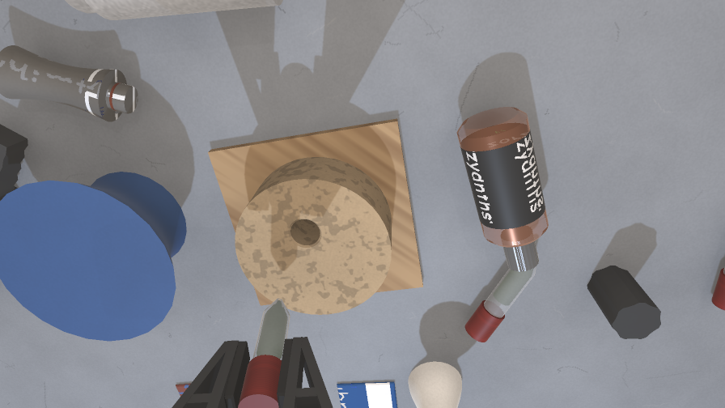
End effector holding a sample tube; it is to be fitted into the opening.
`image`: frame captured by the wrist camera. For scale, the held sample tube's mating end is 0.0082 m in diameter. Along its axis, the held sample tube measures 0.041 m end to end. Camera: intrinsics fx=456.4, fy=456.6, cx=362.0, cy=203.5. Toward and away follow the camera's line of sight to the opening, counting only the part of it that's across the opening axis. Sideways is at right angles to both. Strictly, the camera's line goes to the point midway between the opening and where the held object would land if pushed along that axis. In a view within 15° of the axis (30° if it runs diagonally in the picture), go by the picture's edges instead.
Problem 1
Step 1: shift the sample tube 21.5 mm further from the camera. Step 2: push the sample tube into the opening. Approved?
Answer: No. That move goes the wrong way. Swing the sample tube's rear end 6° to the left, pivoting on its tip. Move the sample tube 21.5 mm nearer to the camera. Then push it straight in.
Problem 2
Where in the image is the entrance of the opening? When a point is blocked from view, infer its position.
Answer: (305, 233)
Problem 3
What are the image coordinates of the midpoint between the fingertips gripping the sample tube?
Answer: (267, 348)
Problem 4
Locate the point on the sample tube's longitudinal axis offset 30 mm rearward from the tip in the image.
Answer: (265, 374)
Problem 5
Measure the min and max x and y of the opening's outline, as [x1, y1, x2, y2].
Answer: [290, 220, 319, 246]
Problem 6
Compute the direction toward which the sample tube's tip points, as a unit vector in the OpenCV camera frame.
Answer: [-0.05, -0.44, 0.90]
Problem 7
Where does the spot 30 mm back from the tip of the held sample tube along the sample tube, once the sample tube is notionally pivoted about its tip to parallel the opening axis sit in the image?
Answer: (252, 373)
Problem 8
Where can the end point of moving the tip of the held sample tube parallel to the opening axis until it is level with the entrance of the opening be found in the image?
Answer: (284, 285)
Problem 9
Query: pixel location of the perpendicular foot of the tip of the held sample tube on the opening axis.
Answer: (300, 247)
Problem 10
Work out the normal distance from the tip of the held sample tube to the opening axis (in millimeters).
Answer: 21.5 mm
